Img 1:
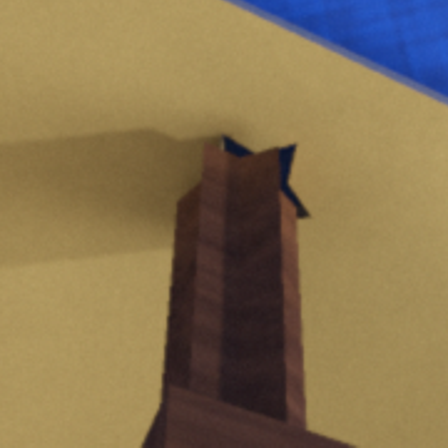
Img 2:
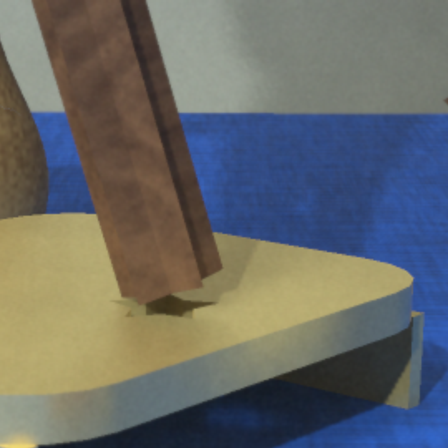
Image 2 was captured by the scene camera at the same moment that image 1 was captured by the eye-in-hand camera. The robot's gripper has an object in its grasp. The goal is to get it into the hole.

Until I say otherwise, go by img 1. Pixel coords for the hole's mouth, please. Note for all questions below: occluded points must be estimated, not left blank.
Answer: (252, 189)
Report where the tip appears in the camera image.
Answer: (238, 188)
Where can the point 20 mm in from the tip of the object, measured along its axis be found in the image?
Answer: (236, 286)
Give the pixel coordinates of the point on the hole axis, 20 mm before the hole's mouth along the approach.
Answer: (244, 238)
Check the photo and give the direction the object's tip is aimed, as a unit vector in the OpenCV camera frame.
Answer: [0.00, -0.33, 0.94]
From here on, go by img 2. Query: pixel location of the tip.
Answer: (172, 287)
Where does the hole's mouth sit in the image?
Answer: (163, 306)
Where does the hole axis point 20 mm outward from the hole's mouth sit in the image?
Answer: (164, 161)
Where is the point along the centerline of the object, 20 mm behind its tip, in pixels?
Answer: (130, 148)
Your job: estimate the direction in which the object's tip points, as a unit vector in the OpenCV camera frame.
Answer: [0.29, 0.91, 0.29]
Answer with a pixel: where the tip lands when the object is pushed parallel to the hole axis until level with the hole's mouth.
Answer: (171, 303)
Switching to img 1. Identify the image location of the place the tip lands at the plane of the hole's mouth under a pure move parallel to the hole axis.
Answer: (239, 183)
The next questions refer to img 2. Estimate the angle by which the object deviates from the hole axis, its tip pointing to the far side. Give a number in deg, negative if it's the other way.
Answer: -2
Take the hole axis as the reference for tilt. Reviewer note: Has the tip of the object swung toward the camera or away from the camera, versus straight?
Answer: The tip has swung 2° toward the camera.
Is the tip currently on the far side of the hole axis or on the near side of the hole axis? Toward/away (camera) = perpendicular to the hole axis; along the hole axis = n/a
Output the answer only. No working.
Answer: far side
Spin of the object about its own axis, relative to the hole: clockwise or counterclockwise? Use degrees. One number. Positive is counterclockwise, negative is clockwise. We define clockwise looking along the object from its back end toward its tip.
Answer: +3
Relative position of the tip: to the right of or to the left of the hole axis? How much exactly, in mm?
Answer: 1 mm right
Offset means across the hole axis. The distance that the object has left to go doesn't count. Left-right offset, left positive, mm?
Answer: -1 mm
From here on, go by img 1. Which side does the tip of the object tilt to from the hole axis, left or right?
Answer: left
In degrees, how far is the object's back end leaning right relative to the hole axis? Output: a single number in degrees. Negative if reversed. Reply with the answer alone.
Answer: +5
